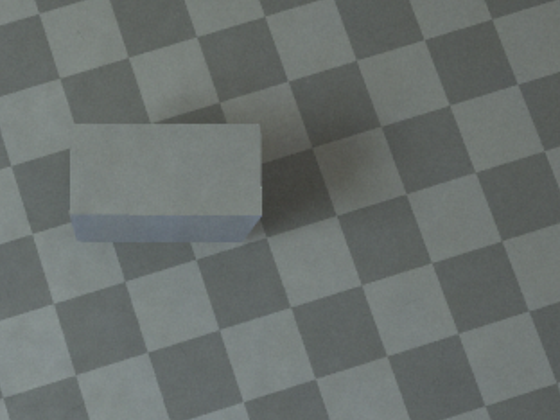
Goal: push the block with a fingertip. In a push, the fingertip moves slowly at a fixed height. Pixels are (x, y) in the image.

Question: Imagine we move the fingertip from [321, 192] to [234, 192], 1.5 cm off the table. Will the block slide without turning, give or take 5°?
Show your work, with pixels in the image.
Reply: In the image, it goes mostly left.
The center of mass is at [162, 187]. Projected to the push's height, it's at [161, 191].
The push's line passes through the center of mass.
Pushing left, through the center of mass, slides it with almost no turn.
Answer: Yes
